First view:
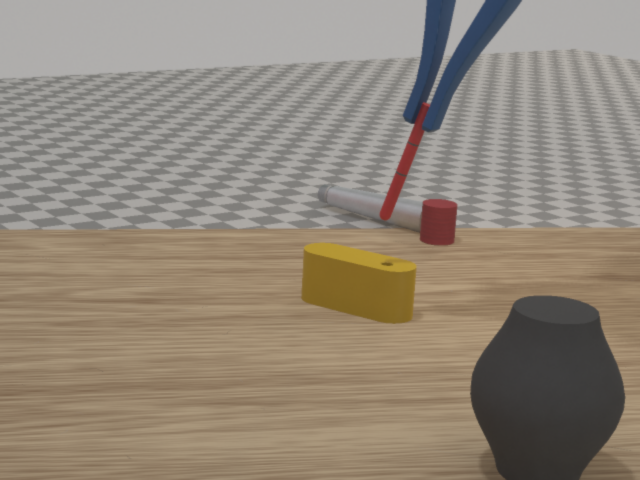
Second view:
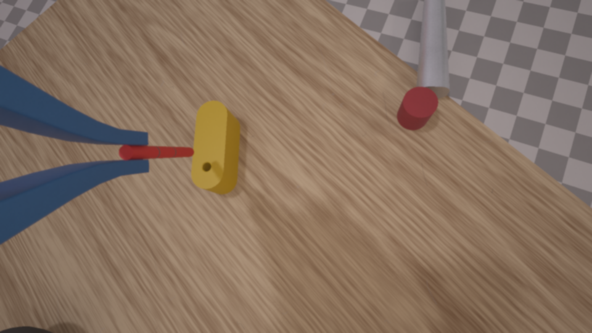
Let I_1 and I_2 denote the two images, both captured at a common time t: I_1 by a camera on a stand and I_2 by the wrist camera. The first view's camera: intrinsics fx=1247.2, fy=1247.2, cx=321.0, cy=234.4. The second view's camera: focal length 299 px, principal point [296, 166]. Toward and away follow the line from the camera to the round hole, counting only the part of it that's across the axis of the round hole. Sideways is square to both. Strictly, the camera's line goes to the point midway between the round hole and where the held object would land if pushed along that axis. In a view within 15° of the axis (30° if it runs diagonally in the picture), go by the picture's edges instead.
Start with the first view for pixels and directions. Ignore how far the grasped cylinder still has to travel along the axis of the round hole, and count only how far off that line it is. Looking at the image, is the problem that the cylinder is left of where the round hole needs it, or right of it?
It's left of it.

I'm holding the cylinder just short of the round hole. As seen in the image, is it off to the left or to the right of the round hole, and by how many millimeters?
To the left, 3 mm

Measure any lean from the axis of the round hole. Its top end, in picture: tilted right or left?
right

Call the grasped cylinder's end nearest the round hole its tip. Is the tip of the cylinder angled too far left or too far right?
Too far left

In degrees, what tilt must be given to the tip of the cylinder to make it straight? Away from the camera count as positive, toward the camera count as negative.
-3°

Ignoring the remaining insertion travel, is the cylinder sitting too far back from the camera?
Yes.

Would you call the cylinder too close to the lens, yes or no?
No

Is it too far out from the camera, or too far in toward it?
Too far out from the camera, 2 mm.
